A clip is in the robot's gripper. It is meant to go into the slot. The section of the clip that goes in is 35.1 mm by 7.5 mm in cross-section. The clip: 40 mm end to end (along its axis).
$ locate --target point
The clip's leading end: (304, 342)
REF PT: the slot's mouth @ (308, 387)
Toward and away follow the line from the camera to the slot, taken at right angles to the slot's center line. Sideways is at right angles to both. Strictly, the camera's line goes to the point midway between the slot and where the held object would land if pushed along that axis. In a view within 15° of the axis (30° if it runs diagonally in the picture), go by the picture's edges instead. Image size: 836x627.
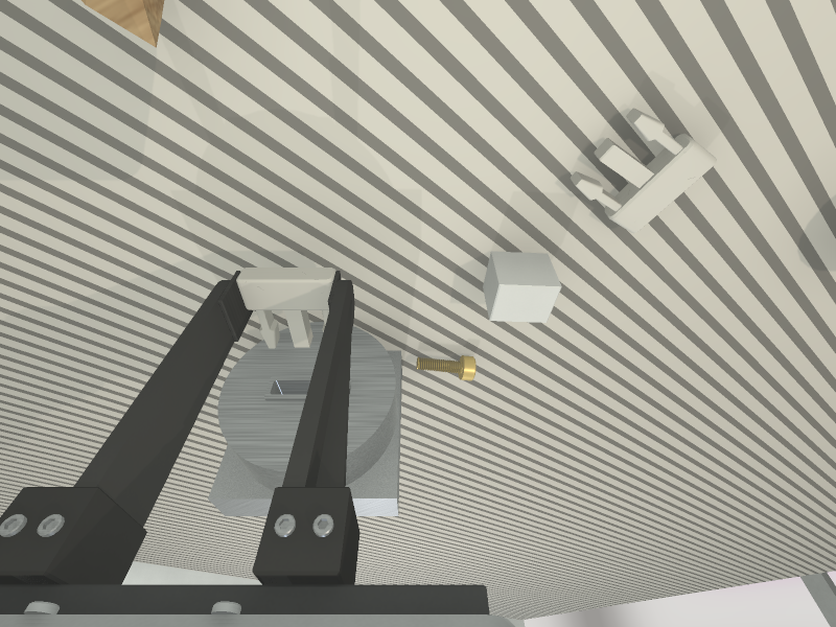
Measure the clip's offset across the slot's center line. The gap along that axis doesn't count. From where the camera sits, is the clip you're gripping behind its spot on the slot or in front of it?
Behind
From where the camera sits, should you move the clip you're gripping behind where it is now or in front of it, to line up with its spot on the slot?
In front
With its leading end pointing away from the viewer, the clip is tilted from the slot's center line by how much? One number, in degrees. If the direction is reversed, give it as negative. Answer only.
-3.7
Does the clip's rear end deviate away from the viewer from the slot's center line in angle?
Yes
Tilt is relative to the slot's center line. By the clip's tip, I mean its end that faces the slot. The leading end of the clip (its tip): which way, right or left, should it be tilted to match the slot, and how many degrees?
Right, 1.9°
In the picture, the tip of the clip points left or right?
left
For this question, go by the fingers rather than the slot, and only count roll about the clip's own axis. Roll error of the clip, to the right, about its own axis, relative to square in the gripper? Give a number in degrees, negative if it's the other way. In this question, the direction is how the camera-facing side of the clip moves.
0.0
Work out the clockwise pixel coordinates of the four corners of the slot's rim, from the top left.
(274, 380), (346, 380), (344, 394), (269, 394)
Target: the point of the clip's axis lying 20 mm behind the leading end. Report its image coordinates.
(295, 310)
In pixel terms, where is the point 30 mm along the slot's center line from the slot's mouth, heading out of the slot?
(295, 347)
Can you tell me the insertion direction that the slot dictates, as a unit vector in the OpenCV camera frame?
[0.00, 0.73, 0.69]
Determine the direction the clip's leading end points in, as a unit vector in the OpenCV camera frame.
[0.00, 0.78, 0.63]
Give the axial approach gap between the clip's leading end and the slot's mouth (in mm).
20
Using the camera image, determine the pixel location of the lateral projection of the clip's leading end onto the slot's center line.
(299, 361)
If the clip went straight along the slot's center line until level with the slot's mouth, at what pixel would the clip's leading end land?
(312, 368)
